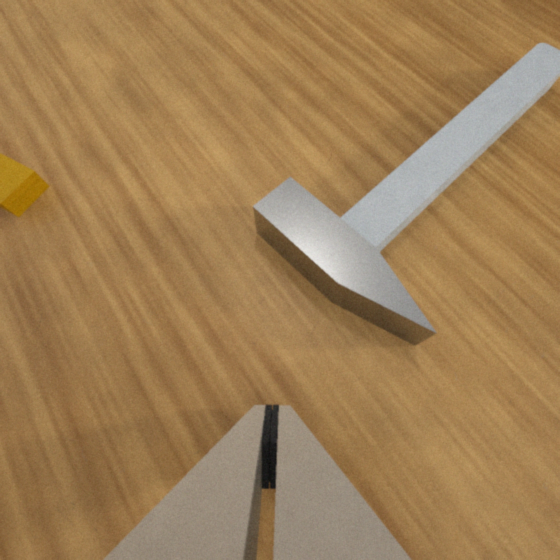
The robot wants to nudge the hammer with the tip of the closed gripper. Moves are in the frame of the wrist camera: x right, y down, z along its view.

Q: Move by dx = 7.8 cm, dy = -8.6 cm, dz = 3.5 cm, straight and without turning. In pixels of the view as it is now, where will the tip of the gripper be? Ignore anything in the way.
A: (439, 208)

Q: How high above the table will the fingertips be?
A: 0.7 cm

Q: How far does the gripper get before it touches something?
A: About 4.8 cm
